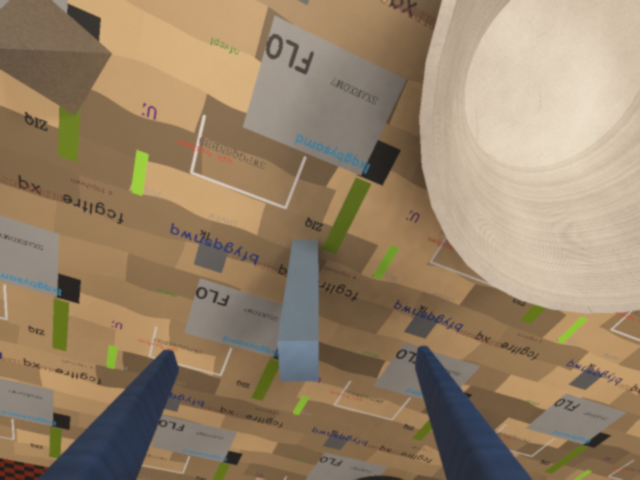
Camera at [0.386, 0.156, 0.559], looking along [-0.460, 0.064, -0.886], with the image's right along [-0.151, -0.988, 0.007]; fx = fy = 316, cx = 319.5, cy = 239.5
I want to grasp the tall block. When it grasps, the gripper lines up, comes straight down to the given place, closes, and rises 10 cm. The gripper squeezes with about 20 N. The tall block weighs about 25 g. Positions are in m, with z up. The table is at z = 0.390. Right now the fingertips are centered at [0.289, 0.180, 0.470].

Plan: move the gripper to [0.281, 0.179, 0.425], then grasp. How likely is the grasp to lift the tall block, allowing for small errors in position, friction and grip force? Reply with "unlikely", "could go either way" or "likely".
likely

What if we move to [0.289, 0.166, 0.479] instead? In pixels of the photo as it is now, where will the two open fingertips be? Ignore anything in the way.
[203, 374] and [460, 371]

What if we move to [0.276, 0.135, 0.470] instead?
[293, 369] and [527, 365]

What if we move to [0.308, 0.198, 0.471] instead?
[109, 330] and [366, 326]

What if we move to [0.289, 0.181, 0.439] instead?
[198, 309] and [396, 306]
